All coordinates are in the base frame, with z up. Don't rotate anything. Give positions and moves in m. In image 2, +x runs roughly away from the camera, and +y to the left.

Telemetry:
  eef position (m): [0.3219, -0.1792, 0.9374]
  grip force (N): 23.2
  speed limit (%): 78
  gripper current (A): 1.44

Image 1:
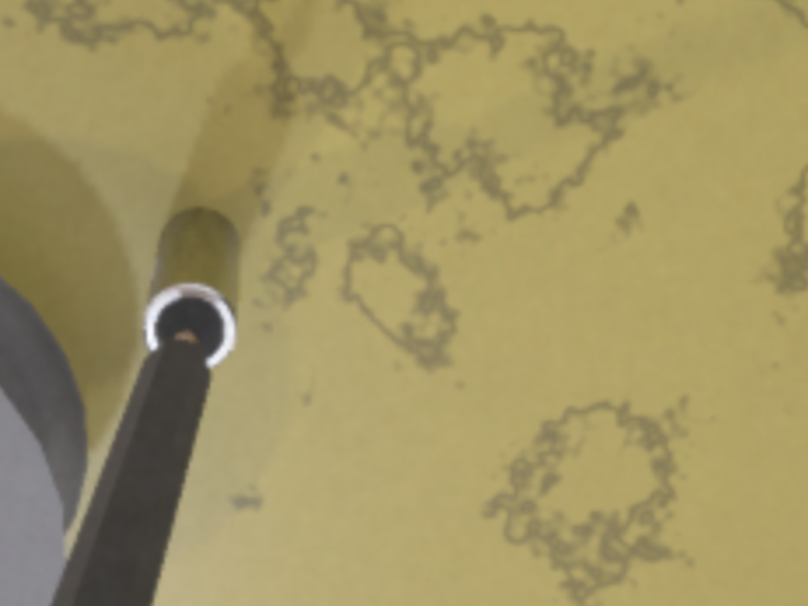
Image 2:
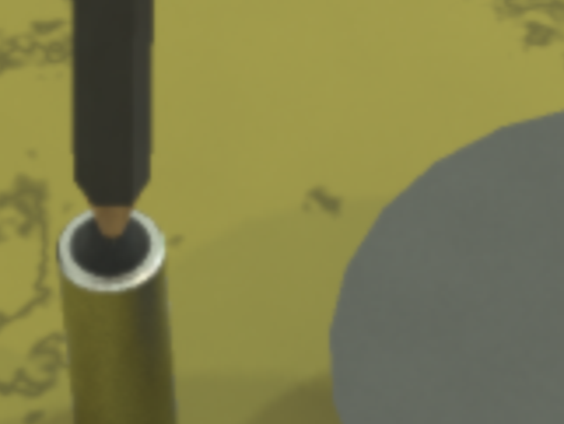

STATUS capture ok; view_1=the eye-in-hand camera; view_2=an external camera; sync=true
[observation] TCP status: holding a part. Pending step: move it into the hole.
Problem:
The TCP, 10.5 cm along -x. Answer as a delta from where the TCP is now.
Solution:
[-0.1050, 0.0000, 0.0000]
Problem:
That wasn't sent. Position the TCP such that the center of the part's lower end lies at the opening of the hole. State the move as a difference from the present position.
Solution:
[-0.0001, 0.0002, -0.0002]
